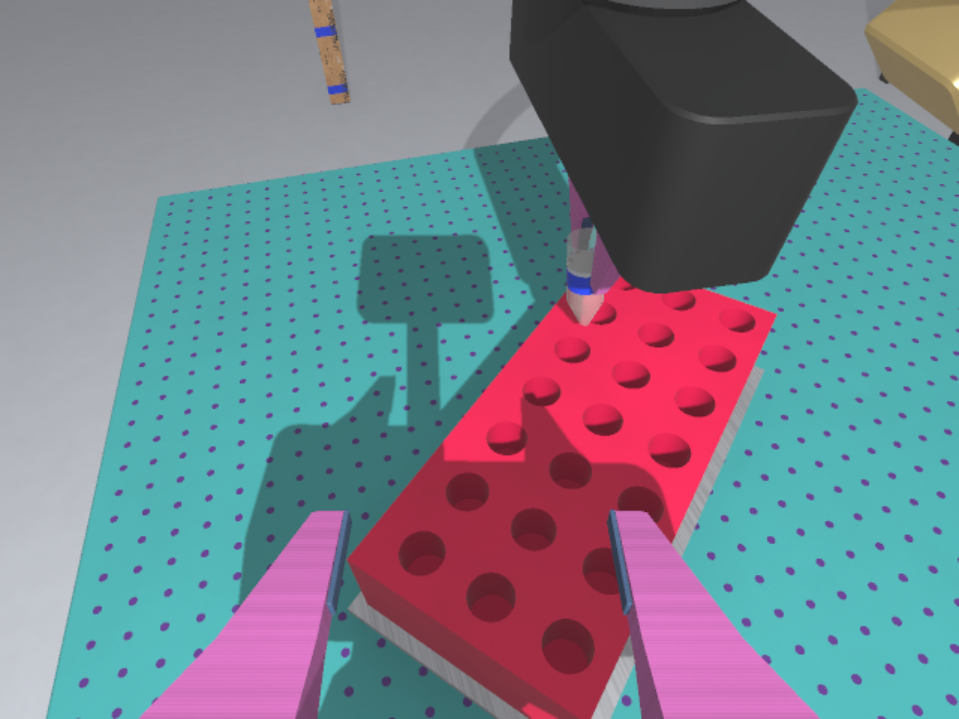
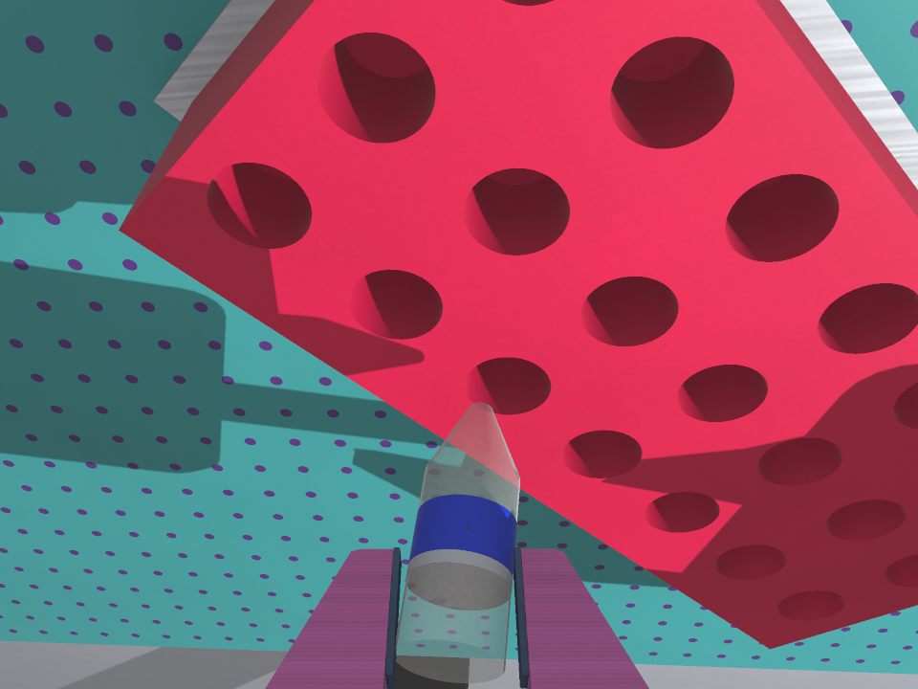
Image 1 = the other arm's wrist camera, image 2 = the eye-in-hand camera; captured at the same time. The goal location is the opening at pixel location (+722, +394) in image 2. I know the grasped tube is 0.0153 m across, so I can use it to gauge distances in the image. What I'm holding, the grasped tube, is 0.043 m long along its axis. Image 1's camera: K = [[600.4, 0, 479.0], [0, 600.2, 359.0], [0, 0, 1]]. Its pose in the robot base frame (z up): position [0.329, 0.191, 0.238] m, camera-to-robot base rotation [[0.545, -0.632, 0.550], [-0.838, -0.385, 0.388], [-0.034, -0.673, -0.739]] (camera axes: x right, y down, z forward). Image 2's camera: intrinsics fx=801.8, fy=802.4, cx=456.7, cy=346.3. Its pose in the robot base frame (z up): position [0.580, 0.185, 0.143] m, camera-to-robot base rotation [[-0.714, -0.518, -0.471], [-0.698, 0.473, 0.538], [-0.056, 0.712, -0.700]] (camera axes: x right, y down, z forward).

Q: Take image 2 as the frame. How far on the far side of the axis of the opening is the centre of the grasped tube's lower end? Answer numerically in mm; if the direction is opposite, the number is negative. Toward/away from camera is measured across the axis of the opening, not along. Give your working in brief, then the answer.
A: Image 2: tip at (481, 409), opening at (722, 394)
Image 1: tip at (584, 322), opening at (602, 419)
Let g be the gap along the axis, d the offset away from image 2's camera, and s the offset to the right in image 2
s ≈ -41.9 mm
In image 2 it looks -5.3 mm out along the axis: 0.77 g + 0.63 d + 0.11 s = -5.3
In image 1 it looks 39.2 mm out along the axis: 0.61 g - 0.5 d - 0.62 s = 39.2
Solving: g = 10.4 mm, d = -13.8 mm
So: -13.8
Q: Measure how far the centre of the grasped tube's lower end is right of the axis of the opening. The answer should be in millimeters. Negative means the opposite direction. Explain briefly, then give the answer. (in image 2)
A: Tip at (481, 409), opening at (722, 394)
Gap along the axis ≈ 10.6 mm
Pushed straight in, it lands at (483, 363)
Its miss has a component of 234.8 px left
Scale that way ≈ 5.61 px/mm
Offset = 234.8 / 5.61 = 41.9 mm
So: -41.9
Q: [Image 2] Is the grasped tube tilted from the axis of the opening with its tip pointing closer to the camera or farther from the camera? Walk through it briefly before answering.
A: If it were straight, the grasped tube would be seen about 50° from end-on
It's seen about 53° from end-on
Its back end leans 53 - 50 = 3° farther from the camera, so its tip points closer to the camera
So: closer
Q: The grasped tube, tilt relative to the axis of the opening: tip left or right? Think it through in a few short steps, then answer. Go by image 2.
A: Tip at (481, 409)
30 mm back along its center line: (460, 573)
If it were straight, that would be at (473, 568)
The difference has a component of 15.0 px left
At about 6.78 px/mm, that's 15.0 / 6.78 = 2.2 mm
Its back end leans asin(2.2 / 30) = 4° that way, so its tip points right
So: right
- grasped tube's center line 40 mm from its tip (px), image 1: (586, 245)
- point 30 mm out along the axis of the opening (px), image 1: (612, 369)
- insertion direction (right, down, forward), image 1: [0.03, 0.67, 0.74]
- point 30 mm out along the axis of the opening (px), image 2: (755, 539)
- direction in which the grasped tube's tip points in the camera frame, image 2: [0.12, -0.74, 0.66]
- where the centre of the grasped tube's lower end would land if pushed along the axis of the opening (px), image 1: (582, 340)
